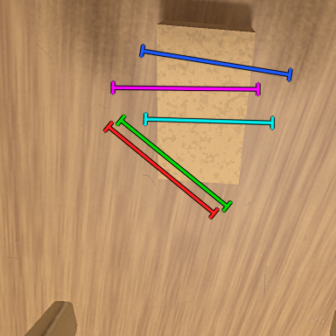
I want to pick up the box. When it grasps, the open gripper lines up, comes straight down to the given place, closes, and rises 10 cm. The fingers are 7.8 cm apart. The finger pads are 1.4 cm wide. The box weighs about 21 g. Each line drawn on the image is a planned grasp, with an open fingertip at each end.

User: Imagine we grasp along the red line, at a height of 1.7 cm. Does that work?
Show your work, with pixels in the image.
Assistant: Open fingertips: (108, 126) and (213, 213)
Way in: clear.
The fingers overlap it by 0.8 cm from their tips.
They meet a corner or a slope.
That's too steep for friction to hold.
Answer: No.
